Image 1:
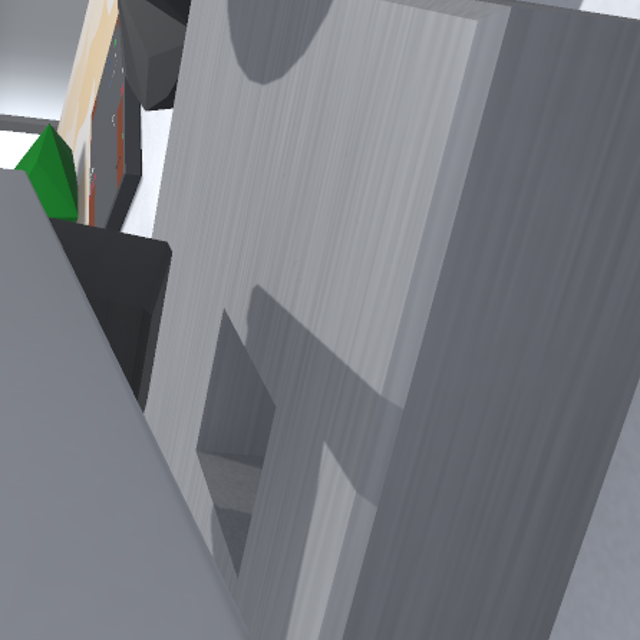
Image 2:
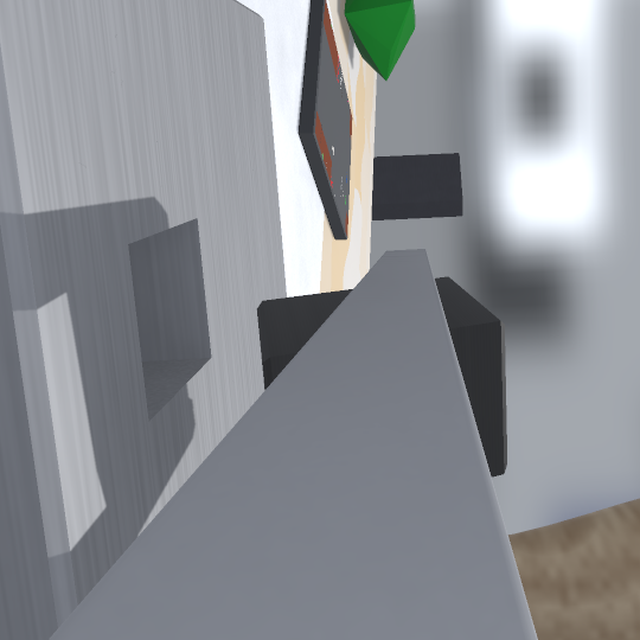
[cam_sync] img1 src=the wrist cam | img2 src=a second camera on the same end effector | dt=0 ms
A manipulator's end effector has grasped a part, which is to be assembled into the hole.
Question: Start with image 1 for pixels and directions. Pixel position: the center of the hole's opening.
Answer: (230, 431)
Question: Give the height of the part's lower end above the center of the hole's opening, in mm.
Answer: 12.7
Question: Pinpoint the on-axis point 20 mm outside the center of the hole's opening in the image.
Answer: (66, 416)
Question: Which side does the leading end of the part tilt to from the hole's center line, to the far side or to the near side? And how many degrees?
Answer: 15 deg to the near side
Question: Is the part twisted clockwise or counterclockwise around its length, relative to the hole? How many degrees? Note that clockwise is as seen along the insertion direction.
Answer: 3 deg counterclockwise
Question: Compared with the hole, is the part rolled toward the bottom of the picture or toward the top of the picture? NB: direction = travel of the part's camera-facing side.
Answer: up
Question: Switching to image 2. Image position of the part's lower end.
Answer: (266, 404)
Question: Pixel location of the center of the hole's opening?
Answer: (175, 308)
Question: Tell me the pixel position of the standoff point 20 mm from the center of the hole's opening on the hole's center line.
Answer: (324, 301)
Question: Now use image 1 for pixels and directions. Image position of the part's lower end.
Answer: (149, 363)
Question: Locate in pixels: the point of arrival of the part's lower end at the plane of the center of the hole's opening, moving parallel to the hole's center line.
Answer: (263, 374)
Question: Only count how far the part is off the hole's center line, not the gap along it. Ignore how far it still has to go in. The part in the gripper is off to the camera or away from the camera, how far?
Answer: To the camera, 11.4 mm.
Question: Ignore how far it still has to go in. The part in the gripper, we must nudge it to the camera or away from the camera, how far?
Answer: Away from the camera, 11.4 mm.
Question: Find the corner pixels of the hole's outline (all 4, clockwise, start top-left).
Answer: (223, 307), (276, 406), (237, 579), (195, 450)
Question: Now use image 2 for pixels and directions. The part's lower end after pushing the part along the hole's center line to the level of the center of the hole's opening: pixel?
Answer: (166, 410)
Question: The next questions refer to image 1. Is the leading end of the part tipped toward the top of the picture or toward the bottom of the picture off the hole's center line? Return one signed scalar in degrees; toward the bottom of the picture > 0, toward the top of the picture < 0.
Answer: 9
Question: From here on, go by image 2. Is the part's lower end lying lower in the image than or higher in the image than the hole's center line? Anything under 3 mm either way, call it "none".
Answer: lower
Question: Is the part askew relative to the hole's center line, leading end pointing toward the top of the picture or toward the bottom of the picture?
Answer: down
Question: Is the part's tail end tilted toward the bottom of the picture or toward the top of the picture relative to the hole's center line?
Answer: up
